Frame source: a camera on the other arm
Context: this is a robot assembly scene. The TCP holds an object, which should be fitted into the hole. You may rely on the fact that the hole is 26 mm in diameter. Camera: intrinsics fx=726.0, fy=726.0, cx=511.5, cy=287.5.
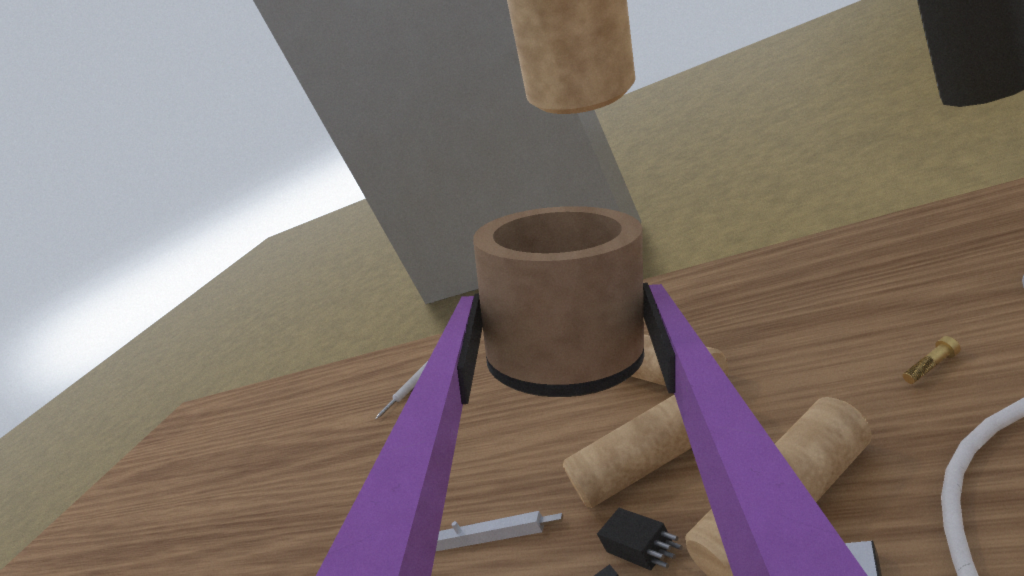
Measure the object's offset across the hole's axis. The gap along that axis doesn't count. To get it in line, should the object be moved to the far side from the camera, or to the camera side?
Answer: To the camera side, 35 mm.
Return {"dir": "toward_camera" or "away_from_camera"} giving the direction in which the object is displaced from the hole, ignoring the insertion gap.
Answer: {"dir": "away_from_camera"}
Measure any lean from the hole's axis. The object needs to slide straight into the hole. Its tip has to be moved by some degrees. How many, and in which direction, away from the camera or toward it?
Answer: 13 degrees, toward the camera.
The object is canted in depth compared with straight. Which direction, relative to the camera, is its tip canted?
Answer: Away from the camera
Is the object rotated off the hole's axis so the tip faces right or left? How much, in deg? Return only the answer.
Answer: Right, 6°
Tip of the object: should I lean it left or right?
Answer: Left.
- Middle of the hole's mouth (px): x=556, y=230
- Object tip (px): x=581, y=94
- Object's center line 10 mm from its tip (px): x=575, y=52
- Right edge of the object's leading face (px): x=627, y=85
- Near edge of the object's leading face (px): x=584, y=112
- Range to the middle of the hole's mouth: 14.7 cm
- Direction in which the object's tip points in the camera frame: [0.20, 0.80, 0.57]
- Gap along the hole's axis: 22 mm
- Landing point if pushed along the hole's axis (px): x=585, y=183
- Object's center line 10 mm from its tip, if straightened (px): x=579, y=49
